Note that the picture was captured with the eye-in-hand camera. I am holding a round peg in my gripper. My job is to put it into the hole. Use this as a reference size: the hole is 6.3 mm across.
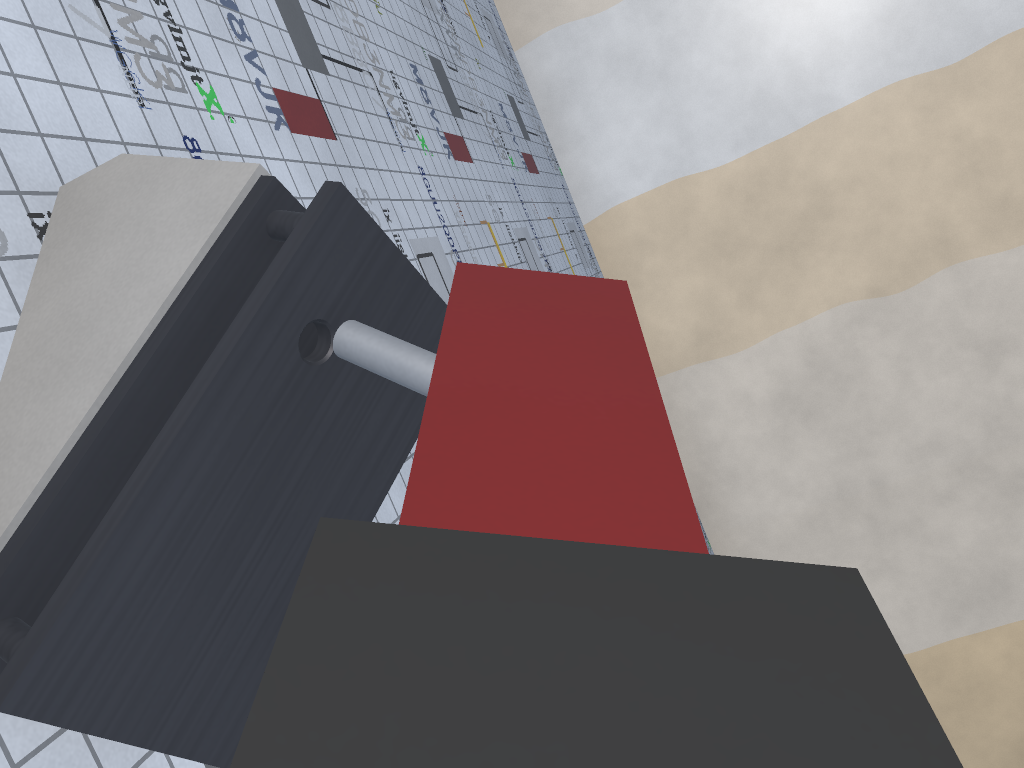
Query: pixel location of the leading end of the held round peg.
[347, 338]

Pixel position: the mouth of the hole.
[317, 342]

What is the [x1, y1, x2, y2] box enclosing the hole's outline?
[300, 322, 333, 362]

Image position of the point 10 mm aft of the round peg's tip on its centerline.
[397, 360]

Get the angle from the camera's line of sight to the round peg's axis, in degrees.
50.7 deg

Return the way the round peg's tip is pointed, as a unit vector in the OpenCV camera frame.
[-0.82, -0.34, 0.47]

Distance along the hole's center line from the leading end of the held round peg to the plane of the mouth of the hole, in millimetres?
4 mm

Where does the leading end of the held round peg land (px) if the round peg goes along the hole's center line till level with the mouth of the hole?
[329, 334]

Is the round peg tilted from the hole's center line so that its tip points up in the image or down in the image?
Up

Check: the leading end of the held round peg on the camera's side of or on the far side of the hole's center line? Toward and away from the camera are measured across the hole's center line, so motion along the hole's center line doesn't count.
Far side

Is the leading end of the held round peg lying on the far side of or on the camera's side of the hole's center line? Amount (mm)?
Far side, 2 mm

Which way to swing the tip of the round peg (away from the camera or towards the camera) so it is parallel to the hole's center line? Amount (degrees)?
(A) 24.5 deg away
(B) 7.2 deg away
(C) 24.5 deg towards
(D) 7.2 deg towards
B
